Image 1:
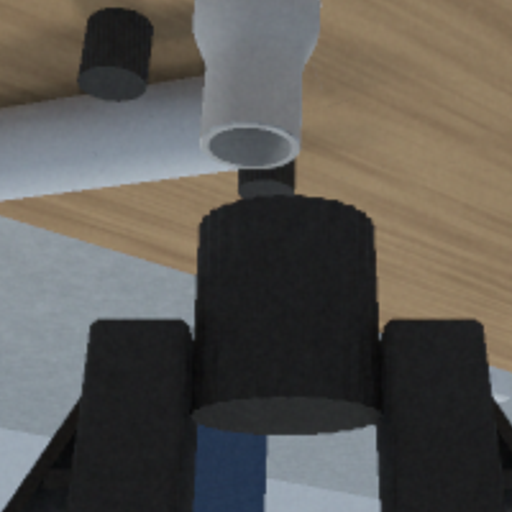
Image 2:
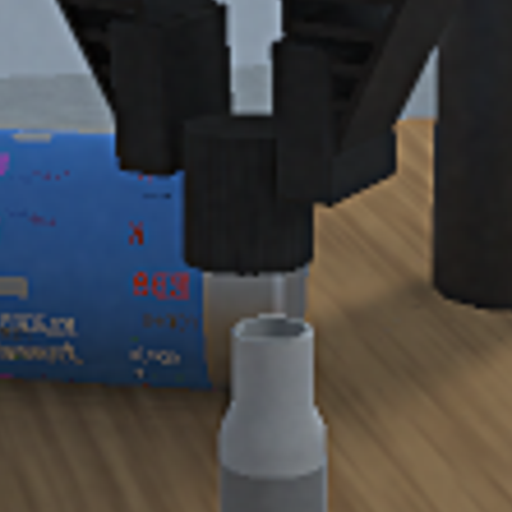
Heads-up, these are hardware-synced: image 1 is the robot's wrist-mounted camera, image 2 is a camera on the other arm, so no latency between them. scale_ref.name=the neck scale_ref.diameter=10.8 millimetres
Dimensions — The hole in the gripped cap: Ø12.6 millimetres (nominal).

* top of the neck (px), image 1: [250, 147]
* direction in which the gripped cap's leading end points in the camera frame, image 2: [-0.05, 0.98, 0.21]
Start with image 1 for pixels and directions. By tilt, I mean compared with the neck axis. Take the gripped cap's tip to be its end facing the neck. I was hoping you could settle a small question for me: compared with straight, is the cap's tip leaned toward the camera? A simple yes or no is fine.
Yes
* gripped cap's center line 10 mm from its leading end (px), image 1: [286, 328]
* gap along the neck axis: 9.1 mm
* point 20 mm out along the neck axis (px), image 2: [274, 184]
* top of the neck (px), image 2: [272, 328]
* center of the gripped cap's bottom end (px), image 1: [286, 228]
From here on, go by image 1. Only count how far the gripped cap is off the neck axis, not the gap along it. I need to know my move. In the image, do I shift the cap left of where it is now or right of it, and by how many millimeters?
Left of it, 4.1 mm
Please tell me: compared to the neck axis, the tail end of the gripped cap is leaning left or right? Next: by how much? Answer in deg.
2 deg right
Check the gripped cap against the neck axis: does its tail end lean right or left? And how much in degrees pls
2 deg right
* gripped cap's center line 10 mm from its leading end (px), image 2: [247, 185]
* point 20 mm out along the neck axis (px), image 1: [240, 336]
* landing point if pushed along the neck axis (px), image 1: [288, 147]
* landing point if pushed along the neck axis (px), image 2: [247, 323]
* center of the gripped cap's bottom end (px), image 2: [247, 258]
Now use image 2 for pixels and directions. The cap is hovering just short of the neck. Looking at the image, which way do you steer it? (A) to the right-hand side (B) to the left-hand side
A
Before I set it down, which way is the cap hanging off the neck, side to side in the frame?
Left
